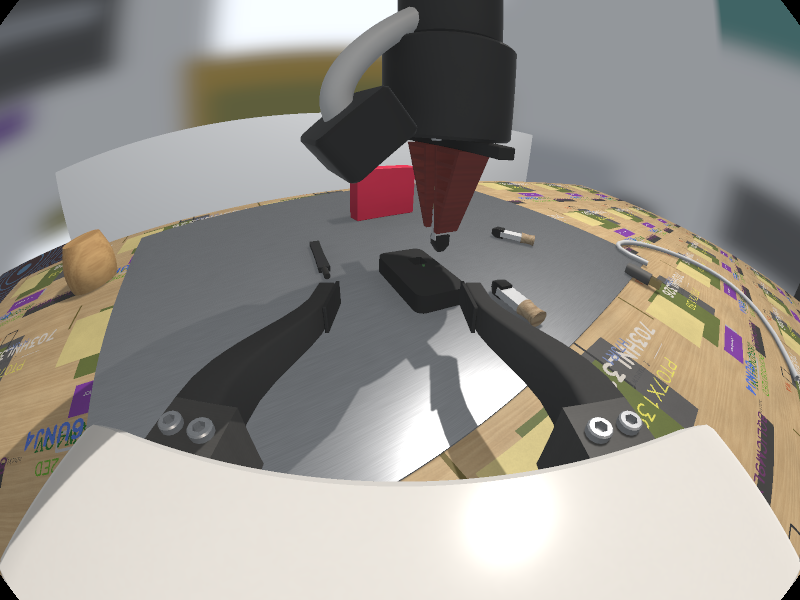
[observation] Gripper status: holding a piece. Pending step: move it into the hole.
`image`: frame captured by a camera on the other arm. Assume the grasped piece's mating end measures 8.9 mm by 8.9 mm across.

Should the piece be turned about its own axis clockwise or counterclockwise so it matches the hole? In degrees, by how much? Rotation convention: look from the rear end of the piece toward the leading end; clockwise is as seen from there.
Can't tell exactly from this view: somewhere between 15° clockwise and 18° counterclockwise. I'd look again from closer, or from another side.
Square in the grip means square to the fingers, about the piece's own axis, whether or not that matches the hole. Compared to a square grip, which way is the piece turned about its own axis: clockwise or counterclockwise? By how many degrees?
Can't tell exactly from this view: probably between 23° clockwise and 11° counterclockwise. I'd look again from closer, or from another side.
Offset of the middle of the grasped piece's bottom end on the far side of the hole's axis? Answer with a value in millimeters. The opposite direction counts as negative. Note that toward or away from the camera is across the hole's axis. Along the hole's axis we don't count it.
+4.5
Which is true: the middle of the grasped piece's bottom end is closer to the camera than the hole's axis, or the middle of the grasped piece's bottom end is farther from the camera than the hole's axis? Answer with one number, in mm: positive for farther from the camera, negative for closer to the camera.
+4.5
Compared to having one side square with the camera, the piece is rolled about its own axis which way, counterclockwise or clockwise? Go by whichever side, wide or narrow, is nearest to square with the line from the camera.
counterclockwise
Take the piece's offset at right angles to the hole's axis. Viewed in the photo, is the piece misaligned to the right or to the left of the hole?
Right
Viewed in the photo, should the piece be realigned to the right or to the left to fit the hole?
Left
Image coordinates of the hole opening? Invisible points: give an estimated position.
(417, 260)
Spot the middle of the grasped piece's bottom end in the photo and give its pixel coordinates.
(439, 250)
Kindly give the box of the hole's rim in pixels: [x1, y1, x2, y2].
[407, 256, 428, 264]
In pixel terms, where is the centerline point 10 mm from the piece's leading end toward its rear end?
(440, 235)
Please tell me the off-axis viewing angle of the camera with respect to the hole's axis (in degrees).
65°
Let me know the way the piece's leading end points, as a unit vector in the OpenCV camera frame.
[-0.01, 0.82, 0.57]
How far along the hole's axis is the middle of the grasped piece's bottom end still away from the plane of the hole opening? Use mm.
6.7 mm
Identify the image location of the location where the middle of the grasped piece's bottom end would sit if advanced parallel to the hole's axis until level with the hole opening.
(437, 259)
